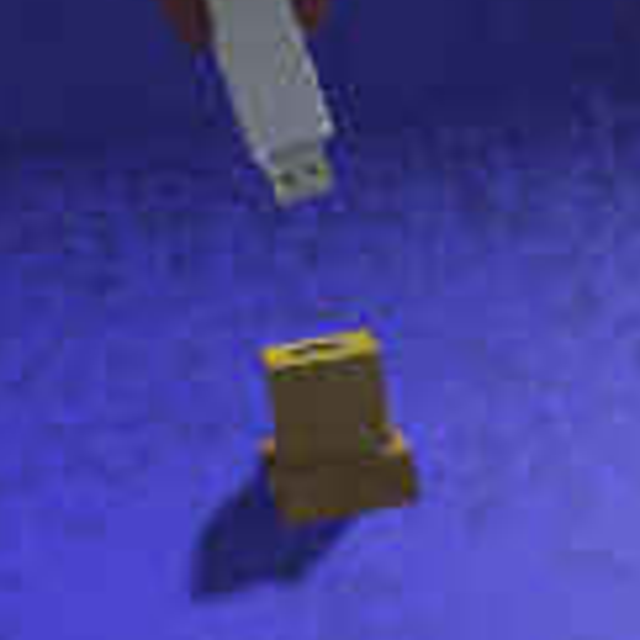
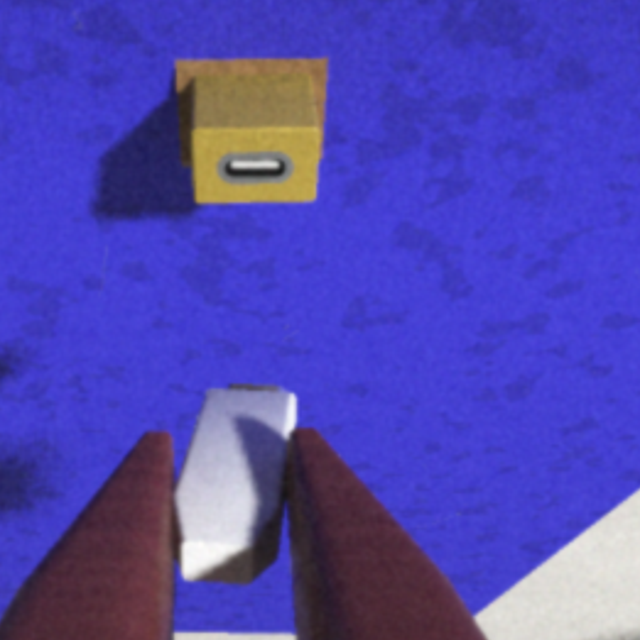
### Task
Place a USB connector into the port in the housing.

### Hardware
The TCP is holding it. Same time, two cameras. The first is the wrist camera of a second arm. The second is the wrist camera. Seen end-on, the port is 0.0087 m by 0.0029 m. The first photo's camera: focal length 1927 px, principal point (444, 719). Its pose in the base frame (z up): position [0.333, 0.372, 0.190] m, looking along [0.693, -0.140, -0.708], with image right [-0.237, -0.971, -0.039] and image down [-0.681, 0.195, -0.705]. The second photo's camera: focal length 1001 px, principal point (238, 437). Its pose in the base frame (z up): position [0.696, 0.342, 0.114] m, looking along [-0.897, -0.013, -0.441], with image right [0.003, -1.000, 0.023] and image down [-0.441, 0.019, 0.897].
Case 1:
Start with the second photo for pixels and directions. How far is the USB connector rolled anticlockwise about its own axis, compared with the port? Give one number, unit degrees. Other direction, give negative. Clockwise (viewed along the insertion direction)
0
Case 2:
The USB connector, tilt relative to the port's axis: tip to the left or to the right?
Right
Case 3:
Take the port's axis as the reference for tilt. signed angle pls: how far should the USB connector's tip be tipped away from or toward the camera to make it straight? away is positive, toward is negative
-17°
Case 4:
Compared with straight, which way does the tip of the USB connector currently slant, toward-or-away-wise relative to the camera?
Away from the camera
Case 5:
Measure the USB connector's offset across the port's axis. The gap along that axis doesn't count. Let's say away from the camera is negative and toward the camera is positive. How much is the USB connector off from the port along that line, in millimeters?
-17.8 mm
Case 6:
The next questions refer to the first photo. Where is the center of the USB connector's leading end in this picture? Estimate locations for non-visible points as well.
(307, 198)
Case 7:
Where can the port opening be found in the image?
(319, 348)
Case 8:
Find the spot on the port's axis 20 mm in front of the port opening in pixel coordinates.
(300, 221)
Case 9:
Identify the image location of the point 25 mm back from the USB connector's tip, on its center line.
(251, 22)
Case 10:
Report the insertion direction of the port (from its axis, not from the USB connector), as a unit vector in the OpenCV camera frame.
[0.11, 0.88, 0.46]
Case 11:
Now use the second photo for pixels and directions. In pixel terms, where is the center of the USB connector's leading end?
(255, 391)
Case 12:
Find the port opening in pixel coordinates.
(255, 168)
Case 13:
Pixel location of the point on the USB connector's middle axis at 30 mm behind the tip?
(228, 514)
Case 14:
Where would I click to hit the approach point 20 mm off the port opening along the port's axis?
(260, 251)
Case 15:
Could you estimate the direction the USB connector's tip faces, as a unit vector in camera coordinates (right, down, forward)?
[0.11, -0.49, 0.87]
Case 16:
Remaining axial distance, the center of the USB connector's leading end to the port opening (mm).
27.0 mm
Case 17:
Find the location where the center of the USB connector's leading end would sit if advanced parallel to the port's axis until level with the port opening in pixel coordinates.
(249, 271)
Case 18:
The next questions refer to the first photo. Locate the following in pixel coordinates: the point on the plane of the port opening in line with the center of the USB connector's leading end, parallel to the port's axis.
(333, 380)
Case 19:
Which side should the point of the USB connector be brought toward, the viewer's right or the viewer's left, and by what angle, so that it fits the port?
The viewer's left, 10°
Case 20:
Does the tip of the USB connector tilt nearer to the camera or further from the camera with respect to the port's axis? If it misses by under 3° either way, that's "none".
Nearer
